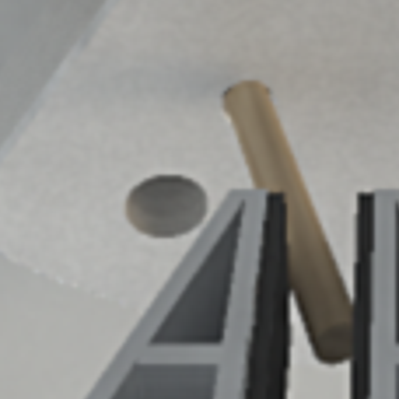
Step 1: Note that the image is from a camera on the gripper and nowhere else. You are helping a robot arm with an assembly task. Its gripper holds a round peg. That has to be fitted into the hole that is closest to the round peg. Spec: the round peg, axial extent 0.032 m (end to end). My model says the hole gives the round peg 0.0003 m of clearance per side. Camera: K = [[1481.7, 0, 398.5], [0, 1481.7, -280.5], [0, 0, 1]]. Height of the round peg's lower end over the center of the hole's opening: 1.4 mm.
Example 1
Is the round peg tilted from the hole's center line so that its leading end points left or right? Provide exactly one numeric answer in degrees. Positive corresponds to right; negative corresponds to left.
-11
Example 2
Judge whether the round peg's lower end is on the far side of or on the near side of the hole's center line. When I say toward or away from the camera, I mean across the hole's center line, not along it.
near side
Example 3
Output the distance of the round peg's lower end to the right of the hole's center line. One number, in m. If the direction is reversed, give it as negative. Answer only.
-0.0001
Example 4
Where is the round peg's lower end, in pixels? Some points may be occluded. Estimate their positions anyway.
(246, 96)
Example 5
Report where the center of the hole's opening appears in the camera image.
(247, 102)
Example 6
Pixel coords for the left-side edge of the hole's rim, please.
(221, 105)
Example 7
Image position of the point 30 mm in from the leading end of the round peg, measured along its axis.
(332, 326)
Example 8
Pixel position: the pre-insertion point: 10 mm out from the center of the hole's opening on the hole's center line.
(252, 173)
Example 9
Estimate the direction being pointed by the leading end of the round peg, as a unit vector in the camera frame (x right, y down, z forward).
[-0.32, -0.40, 0.86]
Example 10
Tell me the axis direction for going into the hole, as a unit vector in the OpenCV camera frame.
[-0.14, -0.42, 0.89]
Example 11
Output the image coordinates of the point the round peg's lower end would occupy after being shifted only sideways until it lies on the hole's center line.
(247, 112)
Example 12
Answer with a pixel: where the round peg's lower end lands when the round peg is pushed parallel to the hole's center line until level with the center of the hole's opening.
(245, 87)
